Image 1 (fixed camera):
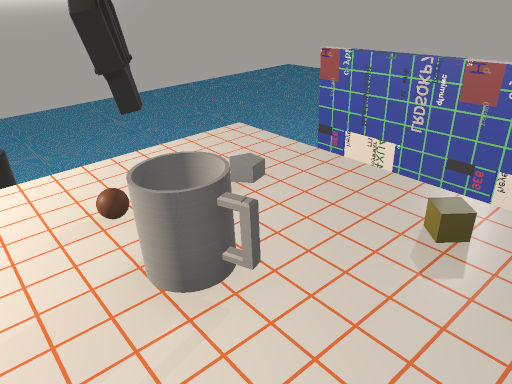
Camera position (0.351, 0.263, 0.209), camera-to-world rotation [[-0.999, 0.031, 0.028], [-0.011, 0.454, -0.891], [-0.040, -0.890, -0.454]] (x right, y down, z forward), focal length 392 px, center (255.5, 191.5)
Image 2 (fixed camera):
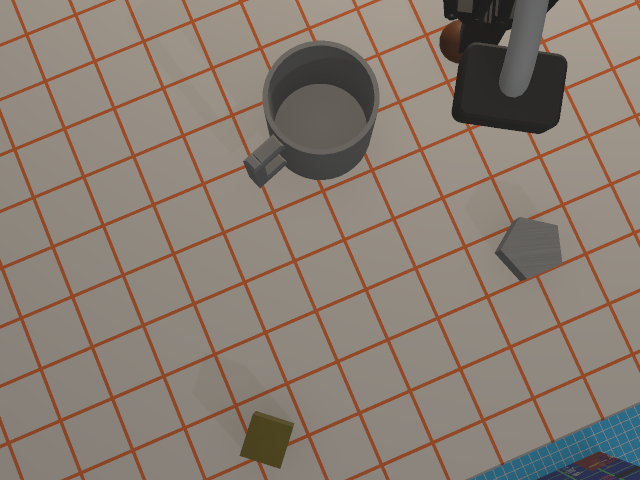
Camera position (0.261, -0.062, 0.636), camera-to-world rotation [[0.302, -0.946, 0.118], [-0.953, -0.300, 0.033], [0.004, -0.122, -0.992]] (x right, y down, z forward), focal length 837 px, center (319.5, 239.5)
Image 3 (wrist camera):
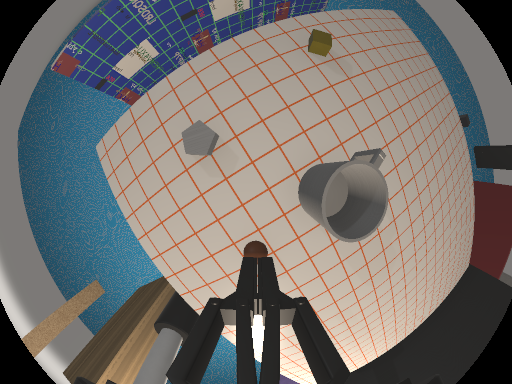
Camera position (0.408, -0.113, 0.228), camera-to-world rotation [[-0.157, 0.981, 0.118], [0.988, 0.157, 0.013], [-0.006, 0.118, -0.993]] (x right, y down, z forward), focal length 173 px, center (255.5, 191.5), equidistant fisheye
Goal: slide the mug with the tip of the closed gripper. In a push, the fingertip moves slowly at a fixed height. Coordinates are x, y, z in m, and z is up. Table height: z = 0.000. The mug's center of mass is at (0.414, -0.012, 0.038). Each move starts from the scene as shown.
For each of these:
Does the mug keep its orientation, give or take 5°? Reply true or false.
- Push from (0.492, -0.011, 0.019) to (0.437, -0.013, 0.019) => true
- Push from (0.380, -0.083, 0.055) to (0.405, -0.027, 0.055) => true
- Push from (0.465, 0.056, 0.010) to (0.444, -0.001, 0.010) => false
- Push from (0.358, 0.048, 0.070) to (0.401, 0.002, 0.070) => true
